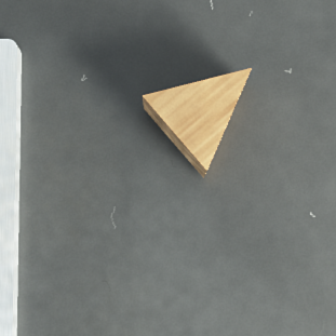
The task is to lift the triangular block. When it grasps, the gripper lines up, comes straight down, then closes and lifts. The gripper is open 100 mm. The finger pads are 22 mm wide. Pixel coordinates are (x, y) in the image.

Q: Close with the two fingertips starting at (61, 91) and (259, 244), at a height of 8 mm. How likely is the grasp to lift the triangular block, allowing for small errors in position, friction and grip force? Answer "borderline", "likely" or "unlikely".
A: borderline
